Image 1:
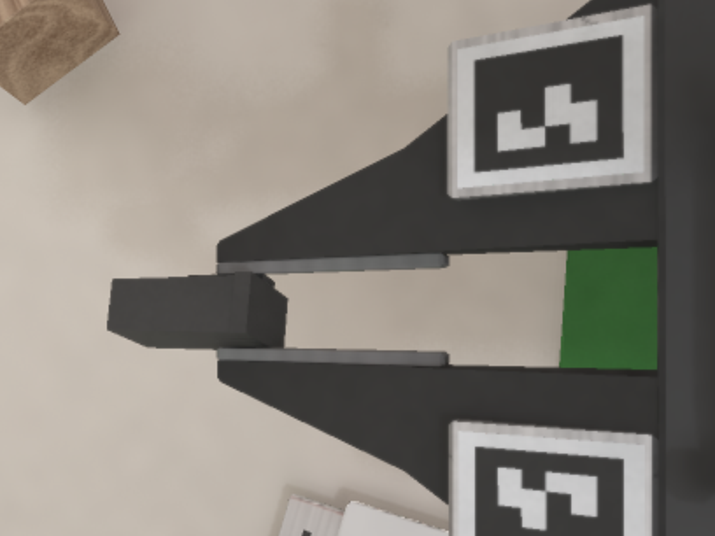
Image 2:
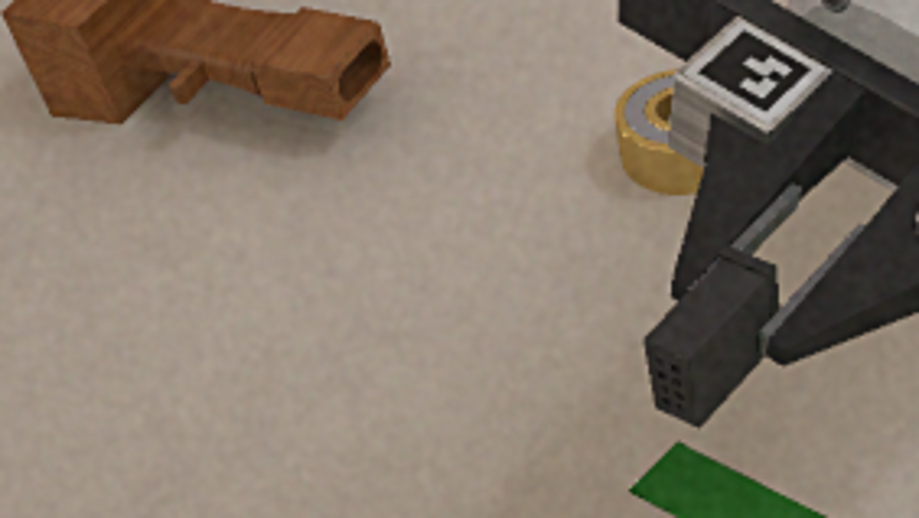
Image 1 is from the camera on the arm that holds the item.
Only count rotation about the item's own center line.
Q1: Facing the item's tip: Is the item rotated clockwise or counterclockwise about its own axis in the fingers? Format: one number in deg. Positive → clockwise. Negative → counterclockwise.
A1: -13

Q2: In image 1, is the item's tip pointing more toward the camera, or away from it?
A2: Away

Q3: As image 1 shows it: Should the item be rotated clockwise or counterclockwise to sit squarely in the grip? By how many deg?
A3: Counterclockwise, 13°

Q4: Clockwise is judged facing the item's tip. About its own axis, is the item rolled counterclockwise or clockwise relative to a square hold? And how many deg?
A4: Counterclockwise, 13°
